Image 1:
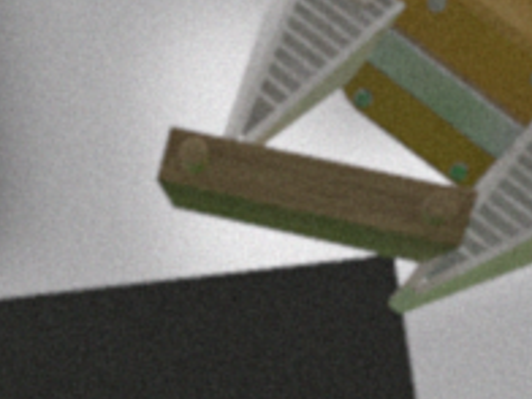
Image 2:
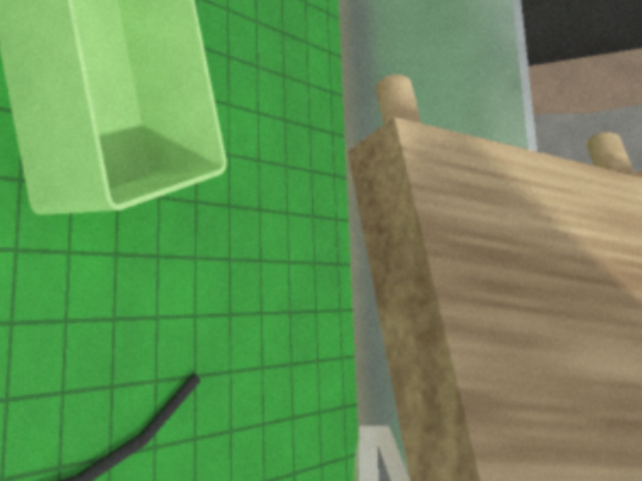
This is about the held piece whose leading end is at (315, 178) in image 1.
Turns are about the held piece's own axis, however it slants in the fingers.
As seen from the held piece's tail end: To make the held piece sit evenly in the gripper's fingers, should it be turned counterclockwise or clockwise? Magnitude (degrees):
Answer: 25° counterclockwise
